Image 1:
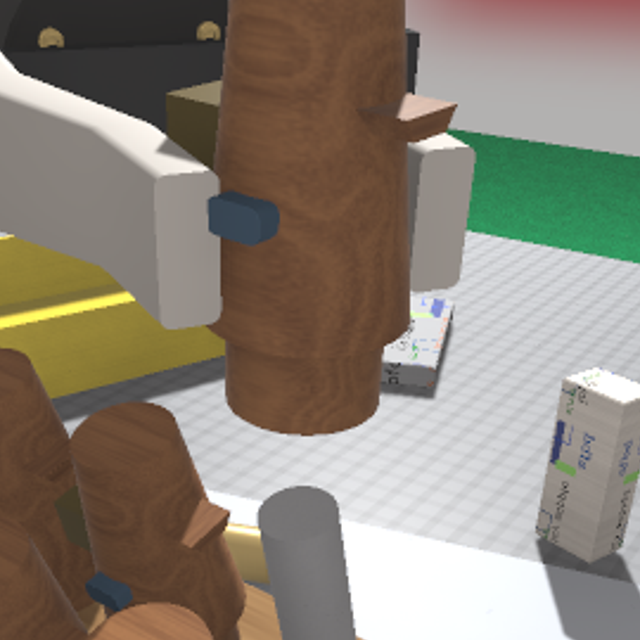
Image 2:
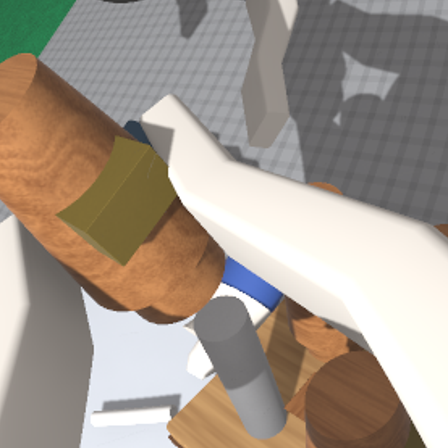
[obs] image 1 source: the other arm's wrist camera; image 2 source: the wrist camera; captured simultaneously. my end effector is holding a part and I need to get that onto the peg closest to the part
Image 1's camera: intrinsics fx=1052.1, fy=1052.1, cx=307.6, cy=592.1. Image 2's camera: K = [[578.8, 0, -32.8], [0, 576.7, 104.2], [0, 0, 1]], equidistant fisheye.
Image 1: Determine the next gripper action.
Swing the part's rear end 10° to the left and 7° nearer to the camera, pivoting on its leading end. Move the part 4.2 mm to the left and 2.5 mm nearer to the camera. Then guide it straight on.
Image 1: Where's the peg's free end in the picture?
(297, 512)
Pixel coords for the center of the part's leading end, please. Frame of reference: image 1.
(302, 398)
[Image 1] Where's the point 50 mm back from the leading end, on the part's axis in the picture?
(314, 84)
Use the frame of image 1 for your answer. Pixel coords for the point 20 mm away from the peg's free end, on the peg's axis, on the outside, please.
(282, 427)
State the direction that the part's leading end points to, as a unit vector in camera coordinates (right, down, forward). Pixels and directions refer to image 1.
[-0.04, 0.79, 0.61]
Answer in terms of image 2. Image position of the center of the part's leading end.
(177, 276)
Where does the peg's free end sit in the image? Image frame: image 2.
(219, 318)
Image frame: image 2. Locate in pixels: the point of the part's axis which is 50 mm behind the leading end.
(50, 154)
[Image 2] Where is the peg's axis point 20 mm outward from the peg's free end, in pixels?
(198, 273)
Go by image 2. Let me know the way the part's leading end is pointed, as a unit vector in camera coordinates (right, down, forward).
[0.69, 0.64, 0.34]
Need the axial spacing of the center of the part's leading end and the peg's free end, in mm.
23.4 mm
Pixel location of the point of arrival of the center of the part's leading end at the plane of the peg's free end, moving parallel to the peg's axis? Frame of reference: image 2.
(204, 328)
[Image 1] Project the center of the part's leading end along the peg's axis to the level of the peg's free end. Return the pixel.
(318, 500)
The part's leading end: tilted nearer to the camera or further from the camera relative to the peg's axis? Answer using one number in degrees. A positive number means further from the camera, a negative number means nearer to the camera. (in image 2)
+3
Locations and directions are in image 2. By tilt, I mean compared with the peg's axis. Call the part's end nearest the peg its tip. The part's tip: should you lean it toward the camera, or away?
toward
